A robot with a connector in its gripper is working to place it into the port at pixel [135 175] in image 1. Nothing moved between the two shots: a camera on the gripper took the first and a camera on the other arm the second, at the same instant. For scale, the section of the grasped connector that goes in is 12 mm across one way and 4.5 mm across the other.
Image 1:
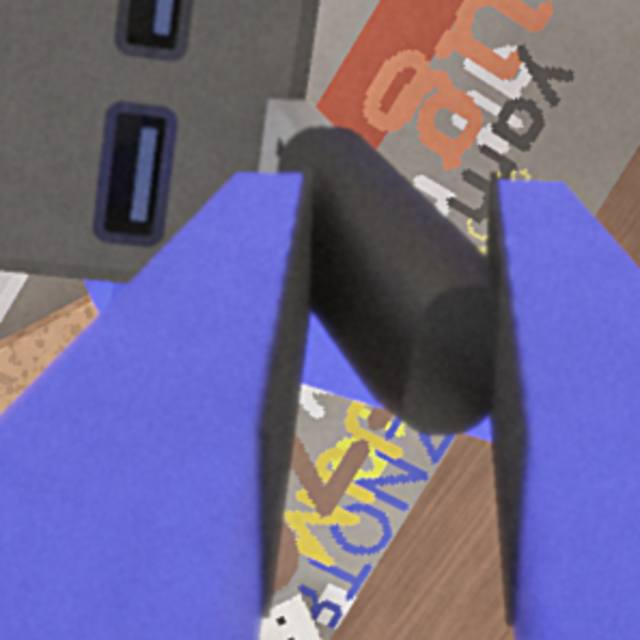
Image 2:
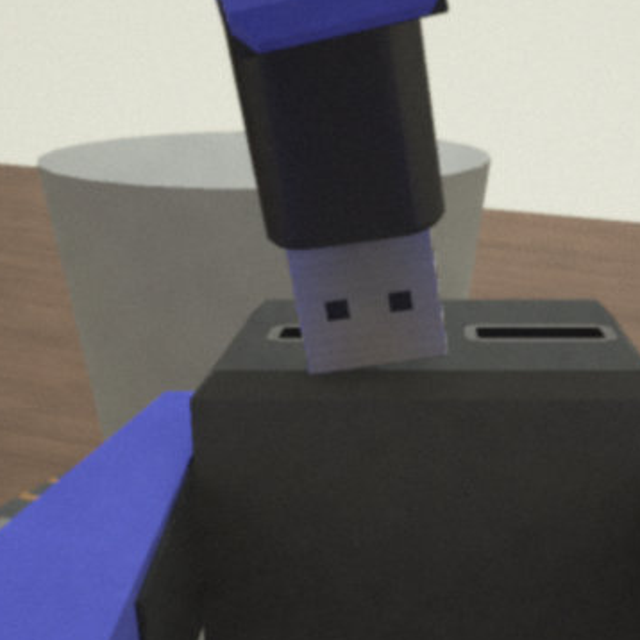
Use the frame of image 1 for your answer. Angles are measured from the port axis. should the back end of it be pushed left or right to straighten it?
left

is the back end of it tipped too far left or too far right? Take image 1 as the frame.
right

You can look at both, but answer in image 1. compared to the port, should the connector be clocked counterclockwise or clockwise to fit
clockwise

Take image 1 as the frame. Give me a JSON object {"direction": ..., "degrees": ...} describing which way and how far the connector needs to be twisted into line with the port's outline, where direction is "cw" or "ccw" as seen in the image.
{"direction": "cw", "degrees": 2}

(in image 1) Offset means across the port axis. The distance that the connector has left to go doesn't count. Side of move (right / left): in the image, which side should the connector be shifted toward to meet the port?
Left

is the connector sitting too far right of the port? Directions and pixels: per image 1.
yes

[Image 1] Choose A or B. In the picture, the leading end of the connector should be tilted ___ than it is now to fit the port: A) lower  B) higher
A

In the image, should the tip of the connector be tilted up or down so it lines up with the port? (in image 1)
down

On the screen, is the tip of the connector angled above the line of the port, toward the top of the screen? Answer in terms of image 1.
Yes

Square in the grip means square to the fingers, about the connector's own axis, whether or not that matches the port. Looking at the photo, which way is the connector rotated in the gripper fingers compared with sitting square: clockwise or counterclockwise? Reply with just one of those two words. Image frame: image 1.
clockwise

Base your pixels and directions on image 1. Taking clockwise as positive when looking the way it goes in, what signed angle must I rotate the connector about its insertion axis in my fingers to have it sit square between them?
-8°

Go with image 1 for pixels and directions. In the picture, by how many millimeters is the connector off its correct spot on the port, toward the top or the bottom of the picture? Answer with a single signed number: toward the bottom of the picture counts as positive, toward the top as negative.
-1.8 mm

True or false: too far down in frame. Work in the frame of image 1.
False
